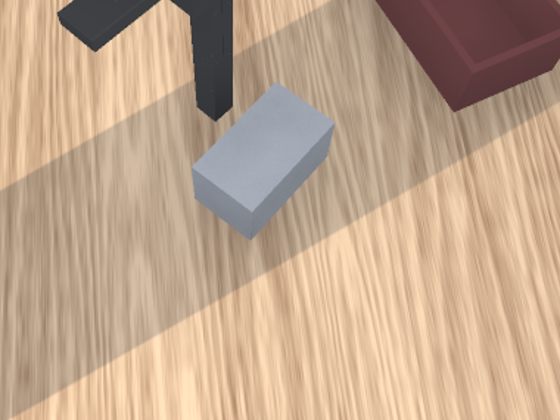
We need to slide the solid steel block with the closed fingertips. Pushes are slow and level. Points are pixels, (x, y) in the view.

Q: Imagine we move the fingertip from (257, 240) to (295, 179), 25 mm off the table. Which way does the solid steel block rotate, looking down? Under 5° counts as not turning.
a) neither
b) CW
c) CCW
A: a
